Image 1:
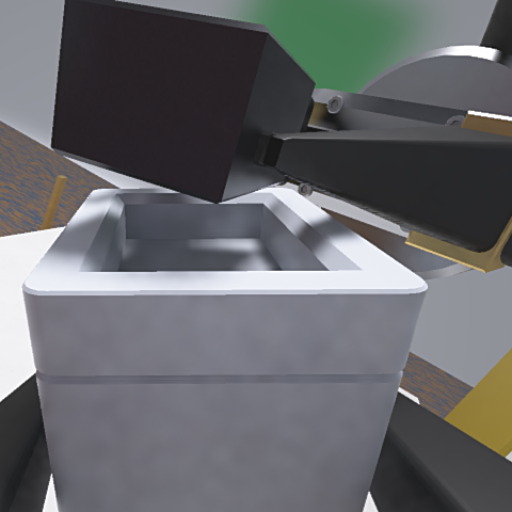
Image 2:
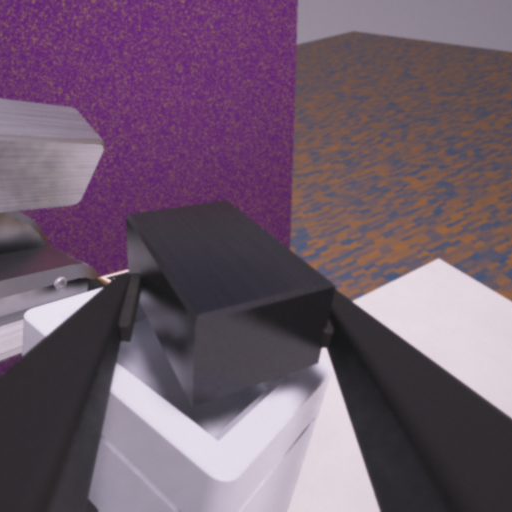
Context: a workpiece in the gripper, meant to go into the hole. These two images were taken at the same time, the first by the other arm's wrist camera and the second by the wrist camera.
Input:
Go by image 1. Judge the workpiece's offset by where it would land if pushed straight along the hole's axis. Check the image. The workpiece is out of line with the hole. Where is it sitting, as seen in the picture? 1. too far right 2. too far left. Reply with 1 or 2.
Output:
2
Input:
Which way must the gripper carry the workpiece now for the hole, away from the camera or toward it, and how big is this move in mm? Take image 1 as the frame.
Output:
Toward the camera, 6 mm.
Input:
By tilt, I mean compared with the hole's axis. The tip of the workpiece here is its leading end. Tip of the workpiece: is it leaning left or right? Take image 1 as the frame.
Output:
Left.
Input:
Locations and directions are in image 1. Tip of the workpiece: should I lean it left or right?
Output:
Right.
